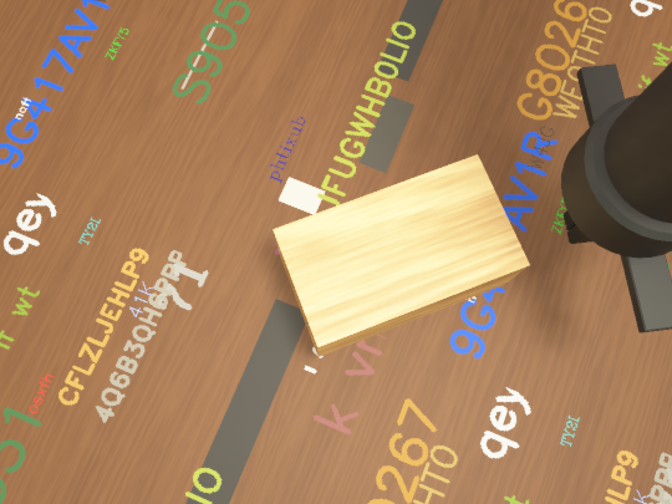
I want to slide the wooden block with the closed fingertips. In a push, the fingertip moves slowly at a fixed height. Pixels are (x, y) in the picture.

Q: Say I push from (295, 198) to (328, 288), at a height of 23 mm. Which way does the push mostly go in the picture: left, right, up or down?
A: down

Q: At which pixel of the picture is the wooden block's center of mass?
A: (395, 259)

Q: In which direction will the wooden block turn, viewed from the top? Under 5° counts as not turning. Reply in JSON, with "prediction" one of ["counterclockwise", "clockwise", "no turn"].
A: {"prediction": "counterclockwise"}
